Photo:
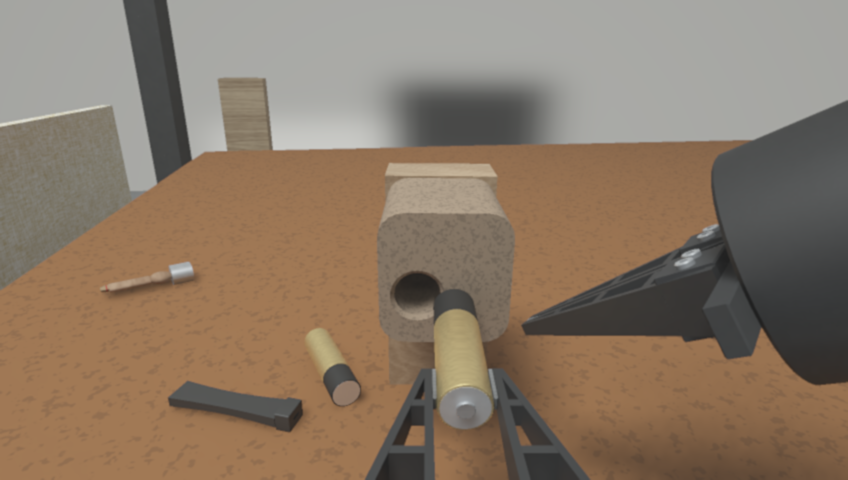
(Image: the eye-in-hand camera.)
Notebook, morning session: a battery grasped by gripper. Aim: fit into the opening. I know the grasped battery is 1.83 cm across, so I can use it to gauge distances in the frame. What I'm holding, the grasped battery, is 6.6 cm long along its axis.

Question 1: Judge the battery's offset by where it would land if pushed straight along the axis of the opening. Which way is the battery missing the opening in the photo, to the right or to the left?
It's missing it to the right.
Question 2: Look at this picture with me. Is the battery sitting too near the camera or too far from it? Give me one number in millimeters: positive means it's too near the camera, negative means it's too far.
-6.0 mm
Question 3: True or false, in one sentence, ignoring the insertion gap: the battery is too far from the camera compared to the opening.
True, it is too far from the camera.
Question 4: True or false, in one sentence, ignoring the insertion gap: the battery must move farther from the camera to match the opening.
False, it must not move farther from the camera.
